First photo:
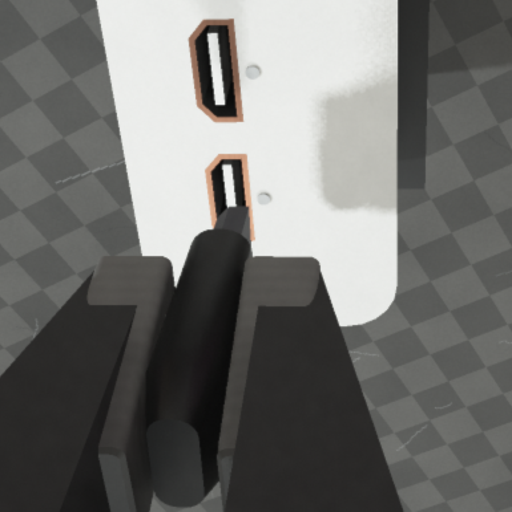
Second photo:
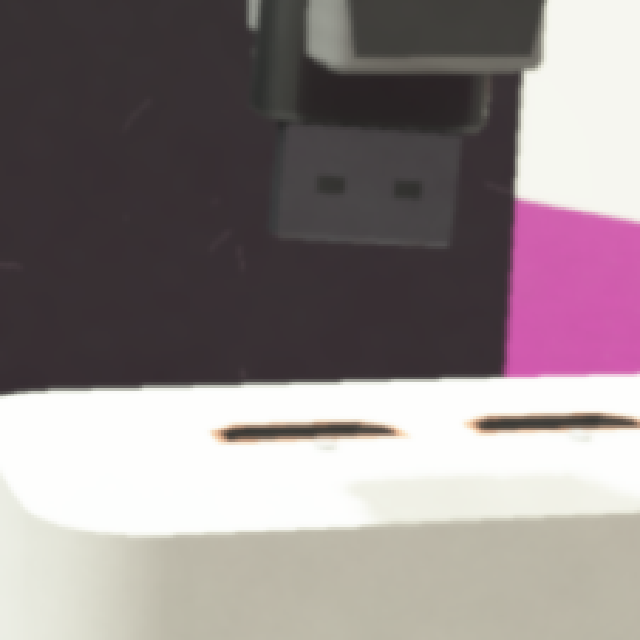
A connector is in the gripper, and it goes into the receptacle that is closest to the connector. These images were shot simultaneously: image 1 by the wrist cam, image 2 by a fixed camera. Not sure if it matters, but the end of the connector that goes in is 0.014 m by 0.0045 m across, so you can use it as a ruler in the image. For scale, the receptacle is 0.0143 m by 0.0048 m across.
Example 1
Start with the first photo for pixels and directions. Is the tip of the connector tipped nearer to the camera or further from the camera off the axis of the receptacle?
further

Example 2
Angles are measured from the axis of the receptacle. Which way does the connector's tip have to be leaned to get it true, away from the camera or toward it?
Toward

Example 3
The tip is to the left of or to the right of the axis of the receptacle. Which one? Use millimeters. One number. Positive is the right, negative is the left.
2

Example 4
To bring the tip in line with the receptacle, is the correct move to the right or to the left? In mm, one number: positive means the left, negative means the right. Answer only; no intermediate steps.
2

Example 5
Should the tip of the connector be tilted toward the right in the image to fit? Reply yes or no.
no

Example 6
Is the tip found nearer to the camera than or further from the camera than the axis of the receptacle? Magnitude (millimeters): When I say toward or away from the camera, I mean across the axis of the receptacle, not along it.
3 mm nearer

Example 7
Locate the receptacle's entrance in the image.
(229, 198)

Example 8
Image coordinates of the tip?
(235, 248)

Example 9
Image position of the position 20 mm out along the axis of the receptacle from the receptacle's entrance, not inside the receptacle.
(212, 280)

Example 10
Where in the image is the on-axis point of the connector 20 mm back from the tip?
(210, 340)

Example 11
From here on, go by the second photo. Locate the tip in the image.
(355, 238)

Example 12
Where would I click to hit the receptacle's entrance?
(305, 431)

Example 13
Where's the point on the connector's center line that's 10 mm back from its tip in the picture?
(368, 109)

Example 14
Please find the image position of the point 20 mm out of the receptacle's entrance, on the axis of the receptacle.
(316, 183)

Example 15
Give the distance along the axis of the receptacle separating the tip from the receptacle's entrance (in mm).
16

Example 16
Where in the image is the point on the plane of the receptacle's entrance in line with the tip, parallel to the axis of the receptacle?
(346, 439)

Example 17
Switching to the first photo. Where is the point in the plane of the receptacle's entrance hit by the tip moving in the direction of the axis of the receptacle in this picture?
(247, 184)
